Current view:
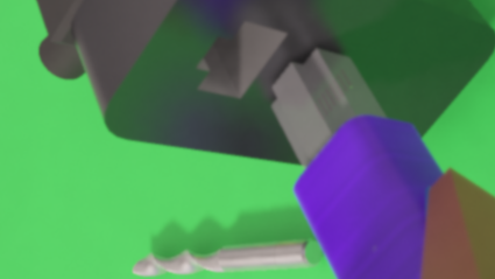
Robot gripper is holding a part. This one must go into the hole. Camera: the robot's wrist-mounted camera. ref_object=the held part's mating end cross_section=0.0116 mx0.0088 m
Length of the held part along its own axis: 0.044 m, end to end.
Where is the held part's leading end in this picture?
[310, 80]
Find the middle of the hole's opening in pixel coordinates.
[242, 61]
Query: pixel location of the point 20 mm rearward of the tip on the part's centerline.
[369, 184]
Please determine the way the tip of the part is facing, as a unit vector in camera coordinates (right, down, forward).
[-0.46, -0.68, 0.57]
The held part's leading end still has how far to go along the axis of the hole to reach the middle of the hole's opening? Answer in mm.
0.3 mm
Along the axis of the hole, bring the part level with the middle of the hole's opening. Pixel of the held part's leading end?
[309, 78]
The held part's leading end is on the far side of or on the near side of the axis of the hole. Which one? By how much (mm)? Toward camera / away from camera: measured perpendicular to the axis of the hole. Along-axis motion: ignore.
10.2 mm to the far side
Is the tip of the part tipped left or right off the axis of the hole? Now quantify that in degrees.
1° right
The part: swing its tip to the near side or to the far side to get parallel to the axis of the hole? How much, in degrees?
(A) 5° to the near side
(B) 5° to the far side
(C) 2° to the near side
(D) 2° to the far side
D
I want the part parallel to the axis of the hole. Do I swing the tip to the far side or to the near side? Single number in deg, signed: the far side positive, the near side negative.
2
